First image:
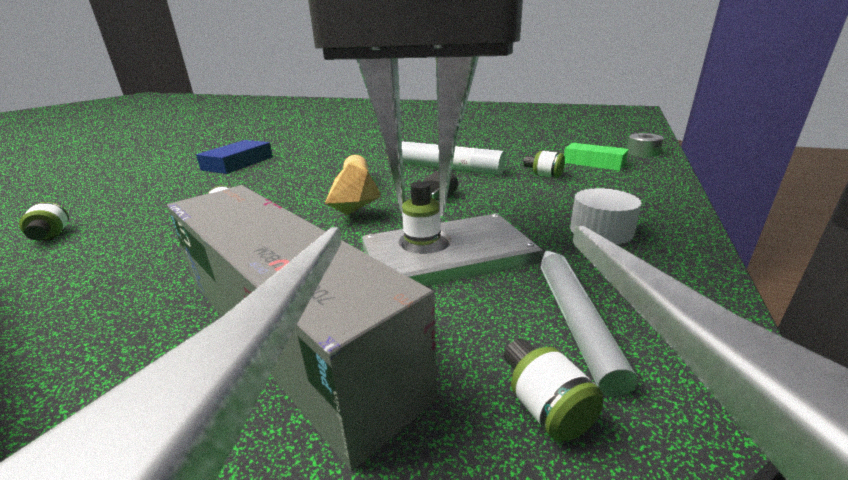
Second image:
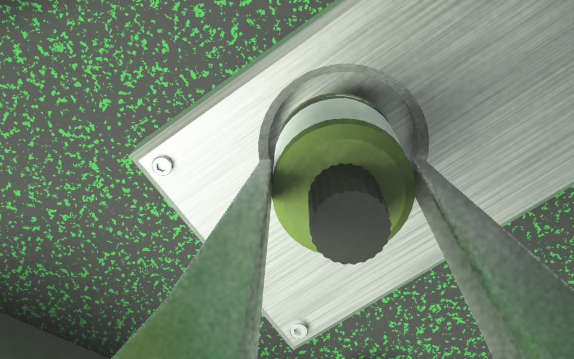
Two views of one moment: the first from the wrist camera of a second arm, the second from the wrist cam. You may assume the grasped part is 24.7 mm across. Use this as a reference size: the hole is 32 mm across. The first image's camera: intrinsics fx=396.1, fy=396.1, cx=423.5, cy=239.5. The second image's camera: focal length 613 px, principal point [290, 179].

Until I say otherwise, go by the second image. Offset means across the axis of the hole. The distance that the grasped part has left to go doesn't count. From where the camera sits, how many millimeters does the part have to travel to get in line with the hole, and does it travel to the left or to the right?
1.7 mm, to the right
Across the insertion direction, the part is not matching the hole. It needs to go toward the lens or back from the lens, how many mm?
Back from the lens, 1.0 mm.
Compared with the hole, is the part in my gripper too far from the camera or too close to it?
It's too close to the camera.
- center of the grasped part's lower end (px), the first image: [422, 238]
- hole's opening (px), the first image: [425, 240]
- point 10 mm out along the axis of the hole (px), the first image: [424, 227]
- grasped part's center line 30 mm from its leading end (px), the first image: [420, 196]
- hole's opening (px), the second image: [343, 149]
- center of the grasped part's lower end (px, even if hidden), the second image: [334, 148]
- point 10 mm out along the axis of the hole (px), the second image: [347, 165]
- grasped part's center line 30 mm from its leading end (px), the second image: [346, 206]
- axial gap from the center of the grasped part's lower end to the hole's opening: 1.4 mm
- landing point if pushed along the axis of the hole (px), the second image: [334, 146]
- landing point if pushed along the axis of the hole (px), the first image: [422, 240]
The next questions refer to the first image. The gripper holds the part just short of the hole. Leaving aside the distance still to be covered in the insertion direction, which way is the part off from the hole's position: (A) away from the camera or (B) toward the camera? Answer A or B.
A
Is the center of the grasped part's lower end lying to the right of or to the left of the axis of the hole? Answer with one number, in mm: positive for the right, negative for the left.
-1.6
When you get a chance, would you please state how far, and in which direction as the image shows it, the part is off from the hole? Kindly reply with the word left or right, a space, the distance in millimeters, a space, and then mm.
left 1.6 mm
